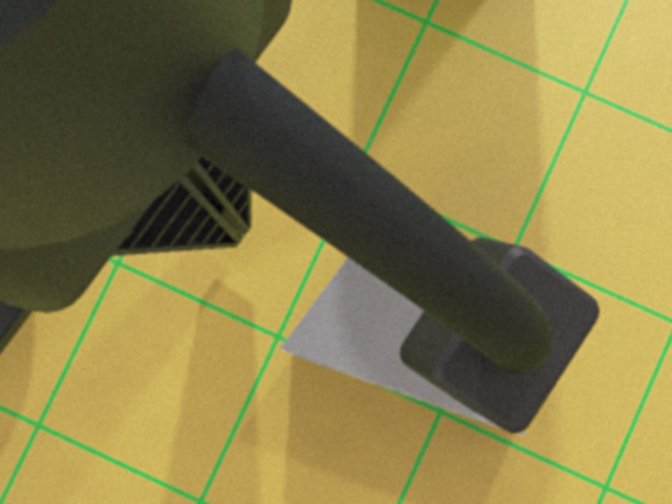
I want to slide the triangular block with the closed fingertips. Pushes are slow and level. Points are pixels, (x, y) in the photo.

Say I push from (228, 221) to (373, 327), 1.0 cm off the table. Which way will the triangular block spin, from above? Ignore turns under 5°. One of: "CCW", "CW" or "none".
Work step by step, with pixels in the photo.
In the photo, it goes mostly right.
The center of mass is at (392, 340).
The push's line passes through the center of mass.
Pushing right, through the center of mass, slides it with almost no turn.
Answer: none
